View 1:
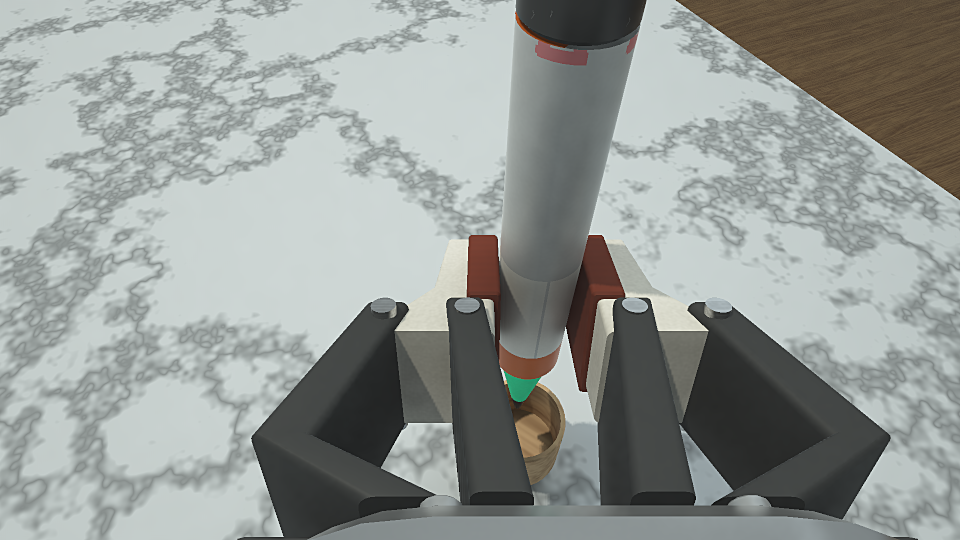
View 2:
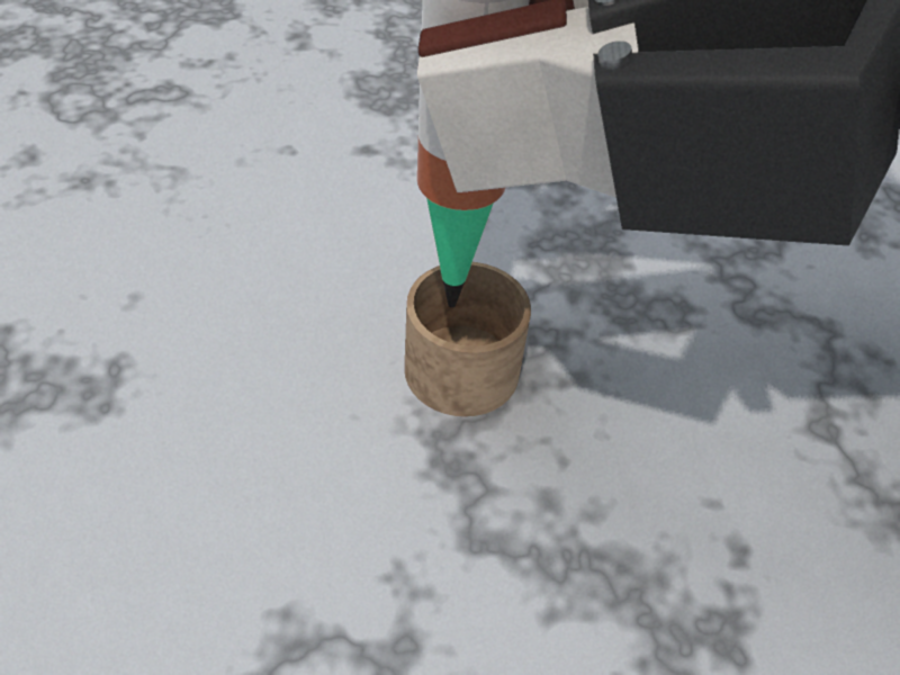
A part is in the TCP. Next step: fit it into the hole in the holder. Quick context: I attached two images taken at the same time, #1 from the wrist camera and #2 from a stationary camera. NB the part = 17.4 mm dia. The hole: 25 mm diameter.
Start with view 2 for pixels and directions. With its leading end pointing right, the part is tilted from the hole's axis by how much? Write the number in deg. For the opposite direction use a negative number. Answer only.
1

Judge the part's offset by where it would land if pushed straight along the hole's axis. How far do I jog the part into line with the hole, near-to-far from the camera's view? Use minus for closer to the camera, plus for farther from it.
+1 mm

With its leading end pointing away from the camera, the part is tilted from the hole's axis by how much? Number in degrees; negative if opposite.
-1

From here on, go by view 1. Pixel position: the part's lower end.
[517, 406]

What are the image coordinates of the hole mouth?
[521, 417]

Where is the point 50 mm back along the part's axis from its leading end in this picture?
[530, 318]

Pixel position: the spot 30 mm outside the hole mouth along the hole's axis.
[527, 372]

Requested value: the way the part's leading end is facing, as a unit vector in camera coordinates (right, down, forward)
[-0.01, 0.62, 0.78]

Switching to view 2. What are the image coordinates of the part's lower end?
[451, 305]

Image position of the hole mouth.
[469, 303]

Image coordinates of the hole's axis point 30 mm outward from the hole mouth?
[480, 200]

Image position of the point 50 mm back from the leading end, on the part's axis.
[466, 115]

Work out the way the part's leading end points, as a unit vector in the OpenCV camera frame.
[-0.05, 0.67, 0.74]

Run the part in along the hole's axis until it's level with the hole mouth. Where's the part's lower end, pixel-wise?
[451, 305]

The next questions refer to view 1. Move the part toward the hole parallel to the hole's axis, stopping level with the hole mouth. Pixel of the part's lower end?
[517, 406]
